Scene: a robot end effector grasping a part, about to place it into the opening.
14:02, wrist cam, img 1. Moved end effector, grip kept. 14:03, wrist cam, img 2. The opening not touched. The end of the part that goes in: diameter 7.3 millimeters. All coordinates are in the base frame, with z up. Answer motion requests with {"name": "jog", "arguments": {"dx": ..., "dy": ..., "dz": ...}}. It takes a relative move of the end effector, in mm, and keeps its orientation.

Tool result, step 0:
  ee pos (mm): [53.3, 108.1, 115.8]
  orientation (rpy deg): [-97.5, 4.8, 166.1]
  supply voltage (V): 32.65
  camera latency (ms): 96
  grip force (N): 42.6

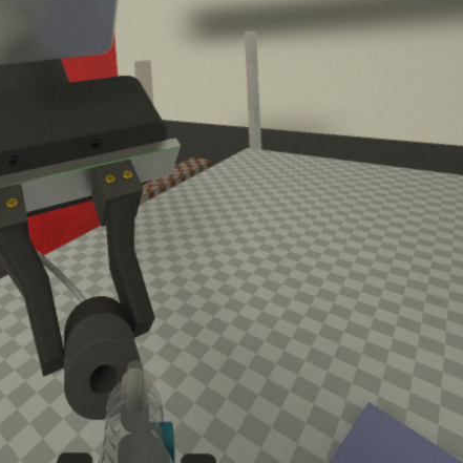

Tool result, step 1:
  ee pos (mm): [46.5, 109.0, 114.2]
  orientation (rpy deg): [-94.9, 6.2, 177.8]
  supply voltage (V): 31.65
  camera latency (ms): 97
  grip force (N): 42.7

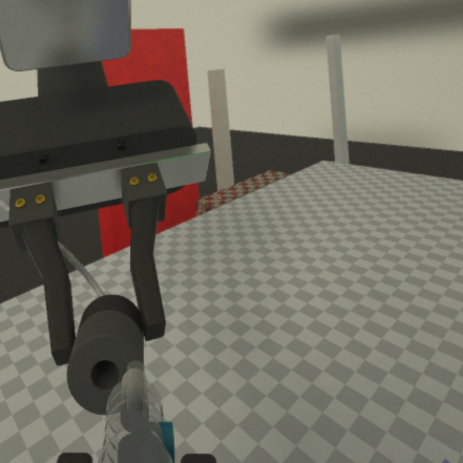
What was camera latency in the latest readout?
97 ms

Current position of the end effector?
[46.5, 109.0, 114.2]
